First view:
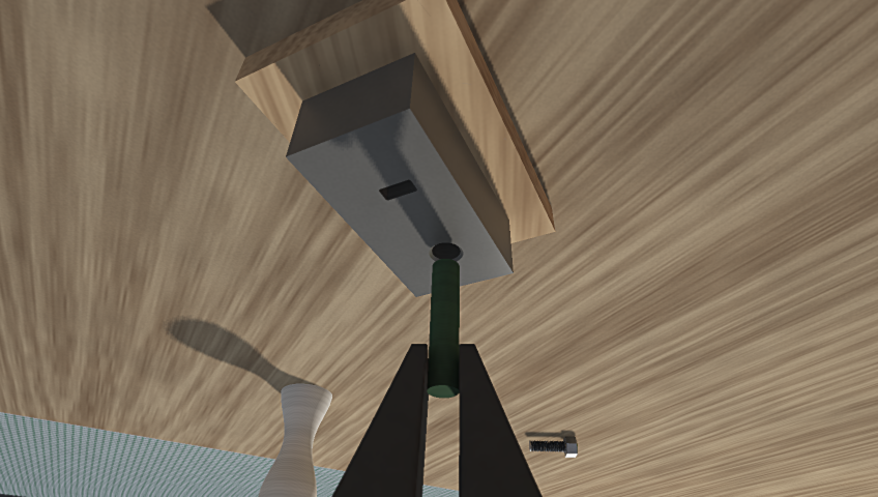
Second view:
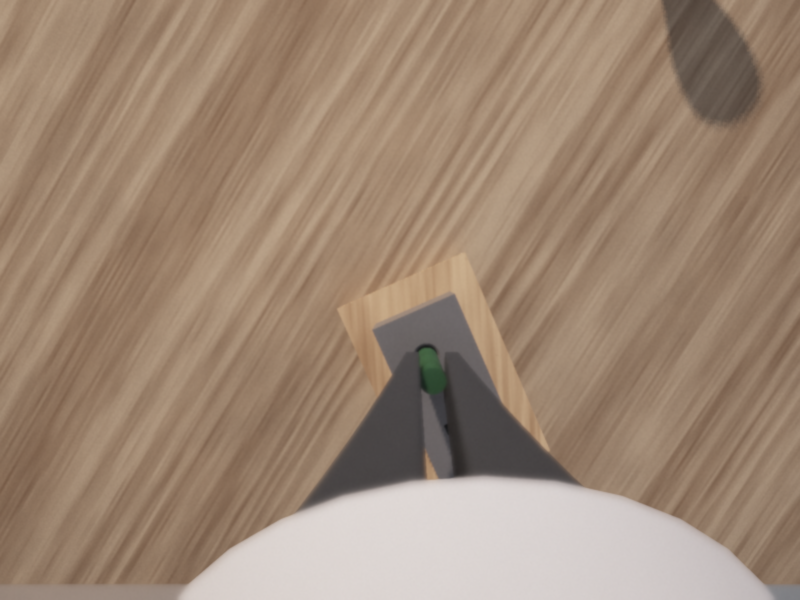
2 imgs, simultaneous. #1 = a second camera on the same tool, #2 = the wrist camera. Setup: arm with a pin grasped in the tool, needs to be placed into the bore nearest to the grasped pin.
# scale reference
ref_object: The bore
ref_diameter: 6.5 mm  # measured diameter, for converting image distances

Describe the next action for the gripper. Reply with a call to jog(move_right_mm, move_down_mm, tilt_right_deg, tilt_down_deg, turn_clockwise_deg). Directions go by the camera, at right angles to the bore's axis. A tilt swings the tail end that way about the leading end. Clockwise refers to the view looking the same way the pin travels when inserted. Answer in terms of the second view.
jog(0.0, 0.1, 0, 0, 0)
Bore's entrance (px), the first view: (446, 253)
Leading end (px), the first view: (445, 266)
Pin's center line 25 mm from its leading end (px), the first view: (443, 372)
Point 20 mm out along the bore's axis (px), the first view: (444, 331)
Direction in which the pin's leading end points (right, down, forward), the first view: [0.03, -0.79, 0.62]
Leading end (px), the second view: (427, 358)
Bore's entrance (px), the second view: (426, 356)
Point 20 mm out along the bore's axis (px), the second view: (429, 370)
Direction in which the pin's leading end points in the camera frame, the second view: [0.00, -0.07, 1.00]
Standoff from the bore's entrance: 3.7 mm
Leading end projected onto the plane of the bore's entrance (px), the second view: (426, 356)
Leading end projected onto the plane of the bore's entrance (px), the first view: (446, 253)
